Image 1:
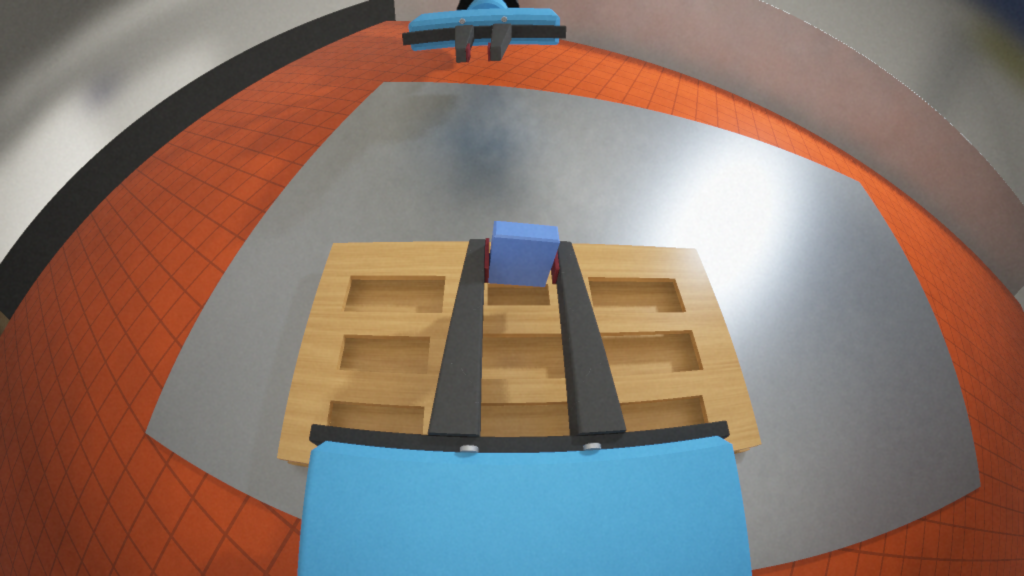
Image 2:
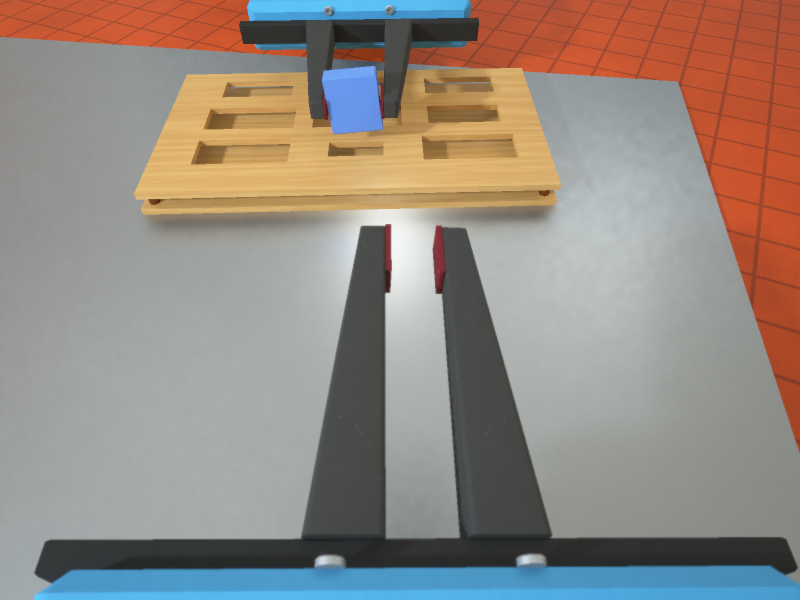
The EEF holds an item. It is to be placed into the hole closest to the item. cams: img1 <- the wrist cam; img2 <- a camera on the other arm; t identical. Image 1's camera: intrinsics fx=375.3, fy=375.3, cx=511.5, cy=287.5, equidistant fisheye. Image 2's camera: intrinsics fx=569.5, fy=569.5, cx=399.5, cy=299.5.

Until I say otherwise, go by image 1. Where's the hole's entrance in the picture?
(518, 294)
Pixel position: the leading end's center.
(515, 278)
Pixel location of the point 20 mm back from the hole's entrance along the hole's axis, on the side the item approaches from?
(521, 266)
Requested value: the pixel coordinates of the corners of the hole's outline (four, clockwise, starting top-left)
(487, 283), (548, 283), (550, 305), (487, 305)
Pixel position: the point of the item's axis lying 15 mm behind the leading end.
(521, 255)
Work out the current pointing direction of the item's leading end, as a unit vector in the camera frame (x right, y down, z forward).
[-0.13, 0.59, 0.79]
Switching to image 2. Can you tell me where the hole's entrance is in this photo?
(356, 148)
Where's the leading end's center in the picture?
(358, 128)
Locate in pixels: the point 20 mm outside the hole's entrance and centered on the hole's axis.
(353, 113)
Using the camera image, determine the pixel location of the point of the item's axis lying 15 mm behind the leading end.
(353, 100)
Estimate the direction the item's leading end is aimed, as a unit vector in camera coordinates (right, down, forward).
[0.09, 0.65, 0.75]
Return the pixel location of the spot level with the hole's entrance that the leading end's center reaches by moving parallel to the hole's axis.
(359, 148)
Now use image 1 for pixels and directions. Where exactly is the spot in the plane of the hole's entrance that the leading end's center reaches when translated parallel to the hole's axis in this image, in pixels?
(514, 294)
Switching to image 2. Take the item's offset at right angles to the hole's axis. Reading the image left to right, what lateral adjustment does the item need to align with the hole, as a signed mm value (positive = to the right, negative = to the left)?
-2.0 mm
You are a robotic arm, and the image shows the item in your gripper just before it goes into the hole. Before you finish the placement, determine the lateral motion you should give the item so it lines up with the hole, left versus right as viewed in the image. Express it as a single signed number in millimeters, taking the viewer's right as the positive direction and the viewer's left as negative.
-2.0 mm
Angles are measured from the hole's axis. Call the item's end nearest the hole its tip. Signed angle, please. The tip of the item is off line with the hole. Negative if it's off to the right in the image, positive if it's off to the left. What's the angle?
-5°
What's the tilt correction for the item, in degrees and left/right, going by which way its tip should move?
5° left
